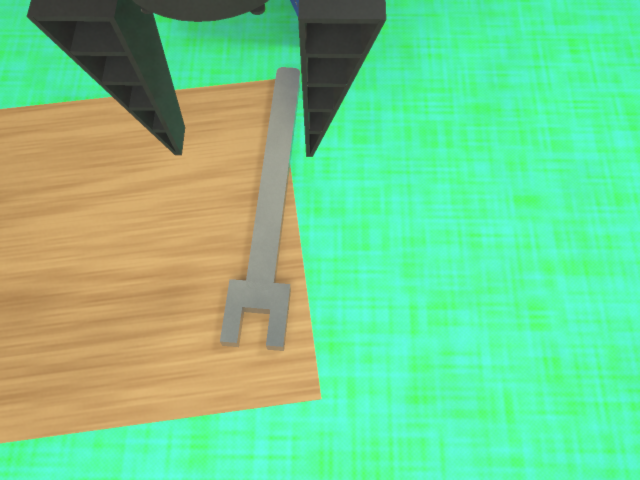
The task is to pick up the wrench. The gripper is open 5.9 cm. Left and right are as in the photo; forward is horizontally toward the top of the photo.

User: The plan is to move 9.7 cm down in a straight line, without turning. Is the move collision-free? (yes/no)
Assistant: yes
